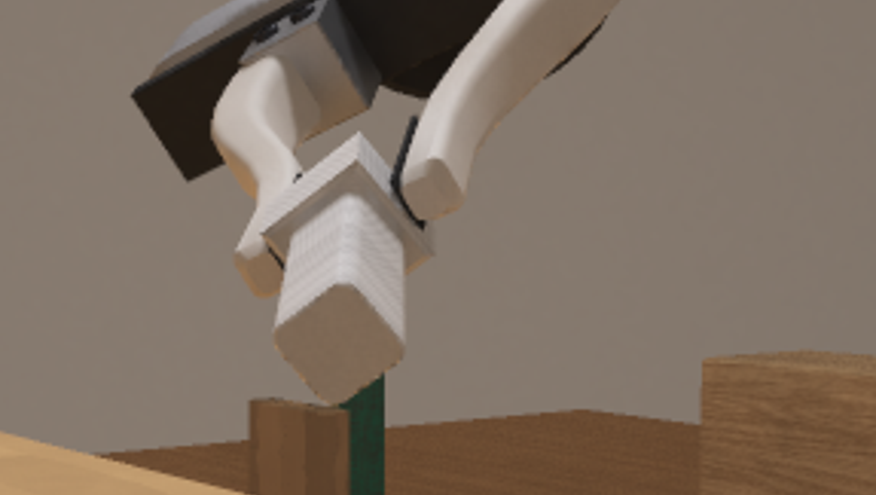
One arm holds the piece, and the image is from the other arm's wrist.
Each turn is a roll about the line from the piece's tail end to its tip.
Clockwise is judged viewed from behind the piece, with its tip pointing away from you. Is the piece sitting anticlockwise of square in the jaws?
no
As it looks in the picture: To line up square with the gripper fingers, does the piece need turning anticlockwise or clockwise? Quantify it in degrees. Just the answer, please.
9 degrees clockwise
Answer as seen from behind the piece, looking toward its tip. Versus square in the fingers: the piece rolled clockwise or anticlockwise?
clockwise
